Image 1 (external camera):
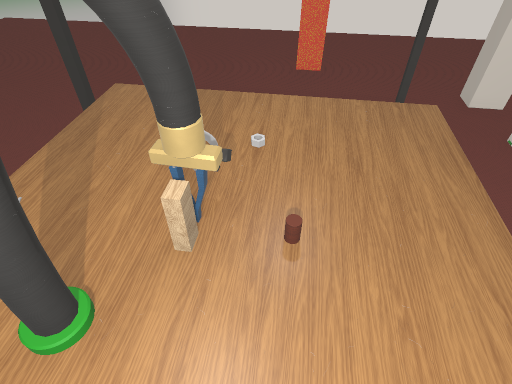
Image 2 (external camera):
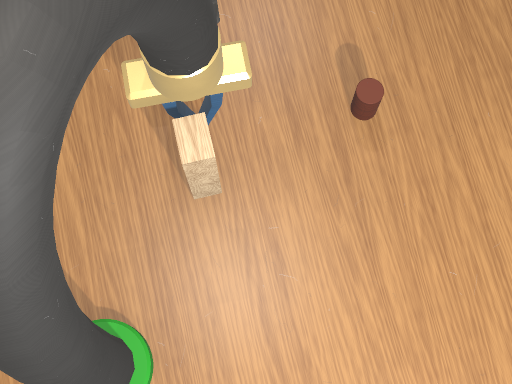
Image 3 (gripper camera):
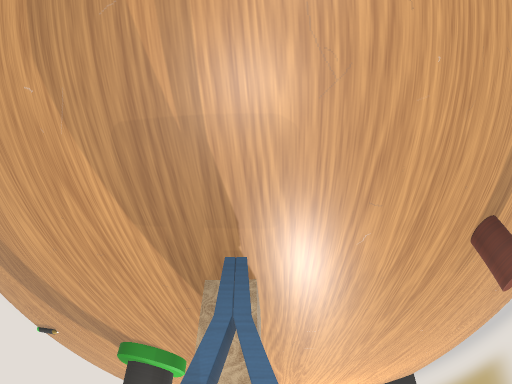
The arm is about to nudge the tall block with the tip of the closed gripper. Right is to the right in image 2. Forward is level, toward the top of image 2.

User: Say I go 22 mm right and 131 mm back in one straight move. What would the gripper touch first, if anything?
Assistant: The tall block
